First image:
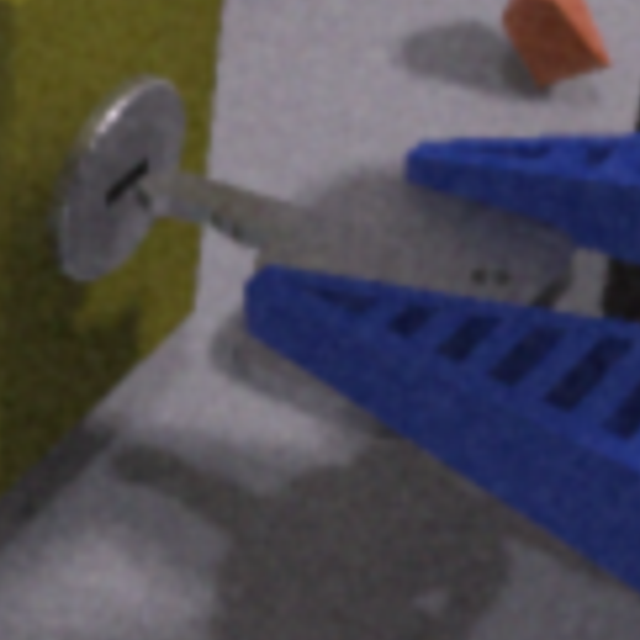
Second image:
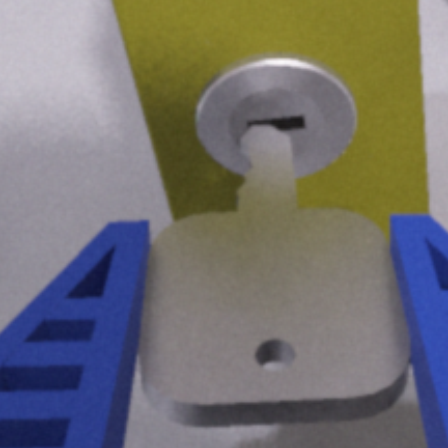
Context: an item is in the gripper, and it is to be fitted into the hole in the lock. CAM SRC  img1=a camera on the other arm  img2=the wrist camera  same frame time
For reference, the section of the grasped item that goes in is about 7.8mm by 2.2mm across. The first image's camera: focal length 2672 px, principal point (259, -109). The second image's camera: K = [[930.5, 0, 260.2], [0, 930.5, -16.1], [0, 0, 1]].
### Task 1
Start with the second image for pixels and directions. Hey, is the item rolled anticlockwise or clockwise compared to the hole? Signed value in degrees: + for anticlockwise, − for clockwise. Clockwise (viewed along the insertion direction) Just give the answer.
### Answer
-7

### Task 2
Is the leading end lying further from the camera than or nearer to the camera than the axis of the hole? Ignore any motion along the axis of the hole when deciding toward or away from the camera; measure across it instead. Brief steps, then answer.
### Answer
The second image: leading end at (261, 132), hole at (276, 124)
The first image: leading end at (141, 188), hole at (126, 182)
Let g be the gap along the axis, d the offset away from the second image's camera, and s the offset to the right in the second image
s ≈ -2.2 mm
In the second image it looks 0.9 mm out along the axis: 0.68 g + 0.74 d + 0.01 s = 0.9
In the first image it looks -0.1 mm across the axis (down is positive): 0.81 d - 0.59 s = -0.1
Solving: g = 3.2 mm, d = -1.7 mm
Answer: nearer

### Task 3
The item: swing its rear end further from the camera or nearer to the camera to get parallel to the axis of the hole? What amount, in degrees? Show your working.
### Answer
Leading end at (261, 132)
30 mm back along its center line: (270, 287)
If it were straight, that would be at (265, 314)
The difference has a component of 23.9 px nearer to the camera
At about 5.68 px/mm, that's 23.9 / 5.68 = 4.2 mm
Its rear end leans asin(4.2 / 30) = 8° that way, so its leading end points further from the camera
Answer: further, 8°

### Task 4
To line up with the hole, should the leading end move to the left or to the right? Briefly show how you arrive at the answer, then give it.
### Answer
Leading end at (261, 132), hole at (276, 124)
Gap along the axis ≈ 3.2 mm
Pushed straight in, it lands at (260, 116)
Its miss has a component of 15.4 px to the left
Scale that way ≈ 6.95 px/mm
Offset = 15.4 / 6.95 = 2.2 mm
Answer: right

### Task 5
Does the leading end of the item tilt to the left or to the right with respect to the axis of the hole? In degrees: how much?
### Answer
left, 1°
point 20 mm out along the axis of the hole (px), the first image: (283, 254)
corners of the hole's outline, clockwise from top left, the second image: (246, 121), (303, 114), (305, 128), (249, 134)
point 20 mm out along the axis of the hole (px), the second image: (281, 232)
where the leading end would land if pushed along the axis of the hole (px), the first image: (117, 176)

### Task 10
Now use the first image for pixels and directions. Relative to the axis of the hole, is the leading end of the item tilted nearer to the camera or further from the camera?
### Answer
further

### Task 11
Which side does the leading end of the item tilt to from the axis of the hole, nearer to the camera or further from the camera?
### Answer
further
